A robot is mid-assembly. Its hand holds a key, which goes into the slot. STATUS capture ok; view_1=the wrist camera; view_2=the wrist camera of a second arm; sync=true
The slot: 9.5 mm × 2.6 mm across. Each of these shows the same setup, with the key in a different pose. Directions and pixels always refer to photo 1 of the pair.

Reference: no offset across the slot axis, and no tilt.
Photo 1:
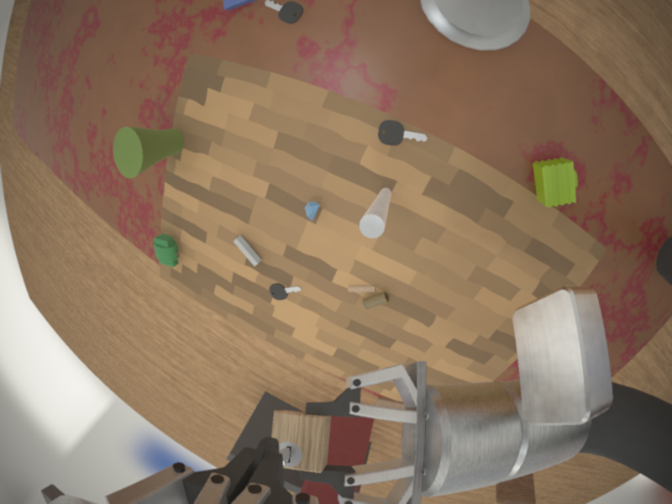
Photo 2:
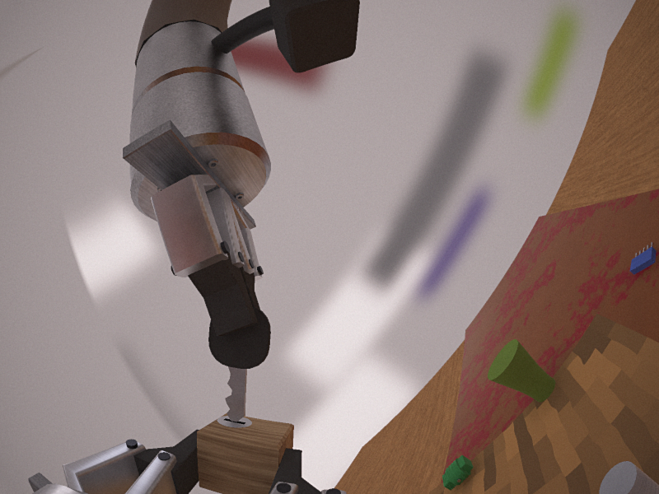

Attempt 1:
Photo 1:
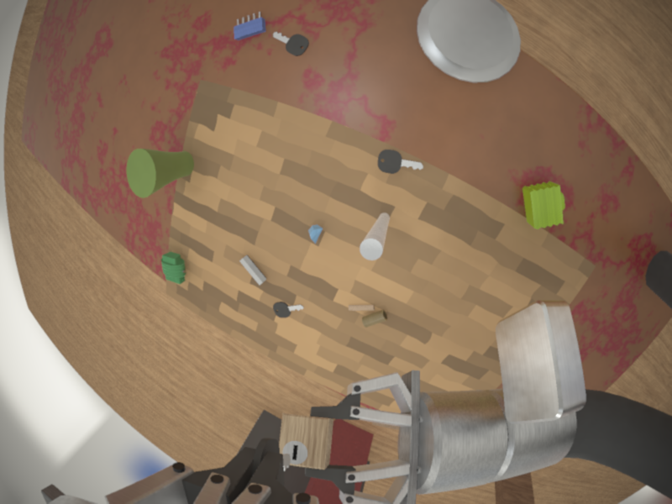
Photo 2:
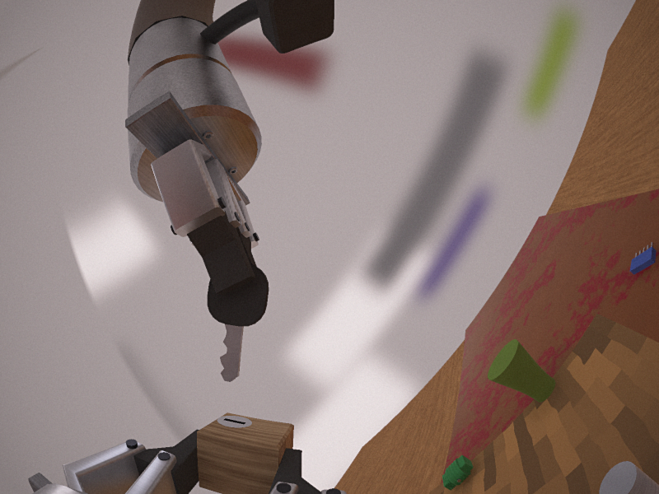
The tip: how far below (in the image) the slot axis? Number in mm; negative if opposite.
+3

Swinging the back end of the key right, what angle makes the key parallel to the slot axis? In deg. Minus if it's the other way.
+1

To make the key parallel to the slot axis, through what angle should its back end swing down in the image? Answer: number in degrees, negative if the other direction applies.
+1
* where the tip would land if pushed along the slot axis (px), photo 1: [295, 457]
